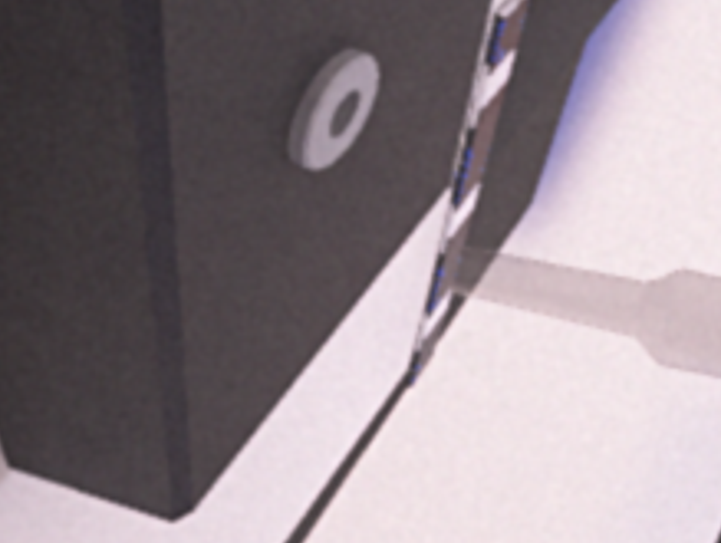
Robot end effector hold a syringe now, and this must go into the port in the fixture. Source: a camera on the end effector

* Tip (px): (458, 269)
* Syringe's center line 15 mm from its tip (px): (608, 302)
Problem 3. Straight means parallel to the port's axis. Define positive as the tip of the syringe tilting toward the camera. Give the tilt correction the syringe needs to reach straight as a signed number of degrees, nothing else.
7
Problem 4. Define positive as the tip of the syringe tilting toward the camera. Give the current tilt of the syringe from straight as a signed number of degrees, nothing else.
-7
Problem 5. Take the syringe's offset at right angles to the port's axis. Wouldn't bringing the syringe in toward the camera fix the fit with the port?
No
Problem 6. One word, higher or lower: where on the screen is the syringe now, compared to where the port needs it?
lower
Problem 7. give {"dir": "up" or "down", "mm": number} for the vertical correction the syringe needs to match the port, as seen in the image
{"dir": "up", "mm": 10}
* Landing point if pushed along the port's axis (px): (240, 178)
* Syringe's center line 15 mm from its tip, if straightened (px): (600, 328)
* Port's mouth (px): (344, 114)
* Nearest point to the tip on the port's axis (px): (523, 192)
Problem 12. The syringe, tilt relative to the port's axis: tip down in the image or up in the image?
Down
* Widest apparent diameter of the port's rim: 55 px
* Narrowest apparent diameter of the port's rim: 20 px
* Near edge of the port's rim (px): (336, 108)
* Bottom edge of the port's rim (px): (331, 138)
